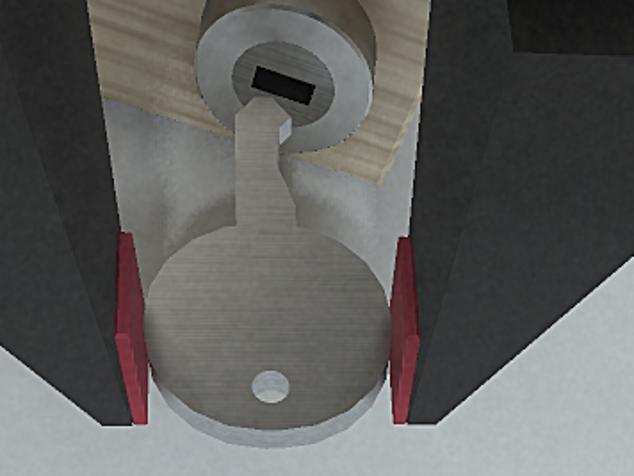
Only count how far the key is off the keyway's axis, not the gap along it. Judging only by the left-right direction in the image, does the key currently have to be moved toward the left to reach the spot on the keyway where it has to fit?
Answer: No
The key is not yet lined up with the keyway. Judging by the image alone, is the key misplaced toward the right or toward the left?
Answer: Toward the left
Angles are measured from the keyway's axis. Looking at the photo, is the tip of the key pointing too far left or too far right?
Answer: It's pointing too far left.
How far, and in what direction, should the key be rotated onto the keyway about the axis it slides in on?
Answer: 14 degrees clockwise
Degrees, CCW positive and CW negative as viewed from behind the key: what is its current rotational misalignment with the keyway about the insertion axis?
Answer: 14°
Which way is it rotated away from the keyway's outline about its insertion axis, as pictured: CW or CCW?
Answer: CCW
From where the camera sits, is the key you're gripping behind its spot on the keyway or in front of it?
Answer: In front
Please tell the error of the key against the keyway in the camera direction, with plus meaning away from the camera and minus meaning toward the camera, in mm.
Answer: -2 mm
